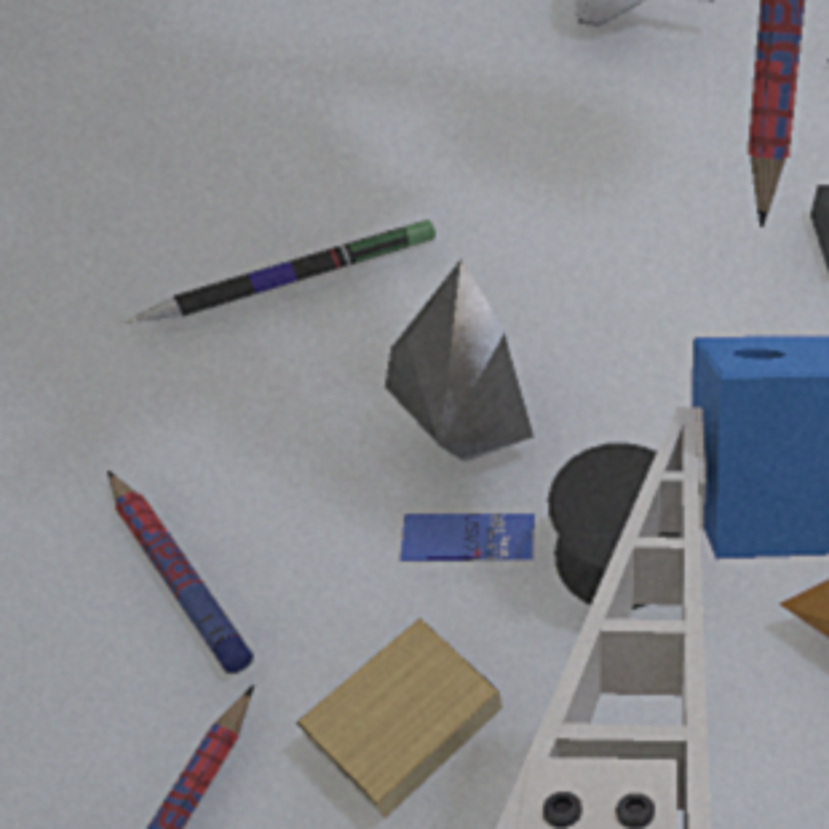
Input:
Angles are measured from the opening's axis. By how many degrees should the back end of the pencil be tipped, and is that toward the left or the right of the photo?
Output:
3.3°, toward the left.
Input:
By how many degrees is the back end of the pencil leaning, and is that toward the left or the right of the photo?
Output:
3.3°, toward the right.
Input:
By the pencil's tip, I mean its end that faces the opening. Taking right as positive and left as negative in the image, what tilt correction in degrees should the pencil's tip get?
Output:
3.3°
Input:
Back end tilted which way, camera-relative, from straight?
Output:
Toward the camera.
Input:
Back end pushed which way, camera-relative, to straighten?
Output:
Away from the camera.
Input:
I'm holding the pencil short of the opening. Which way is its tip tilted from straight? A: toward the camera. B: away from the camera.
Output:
B
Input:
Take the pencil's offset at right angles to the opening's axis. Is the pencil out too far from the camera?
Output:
Yes
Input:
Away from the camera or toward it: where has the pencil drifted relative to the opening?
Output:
Away from it
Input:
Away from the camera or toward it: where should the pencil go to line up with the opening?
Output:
Toward it
